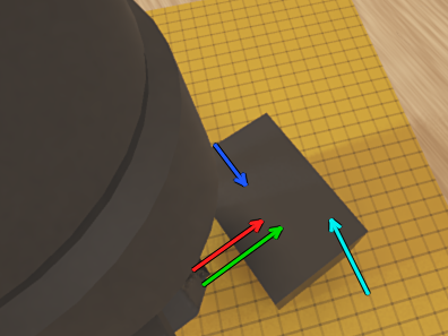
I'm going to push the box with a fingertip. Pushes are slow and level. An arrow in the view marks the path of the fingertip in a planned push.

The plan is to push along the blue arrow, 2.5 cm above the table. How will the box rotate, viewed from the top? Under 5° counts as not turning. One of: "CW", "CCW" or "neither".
neither
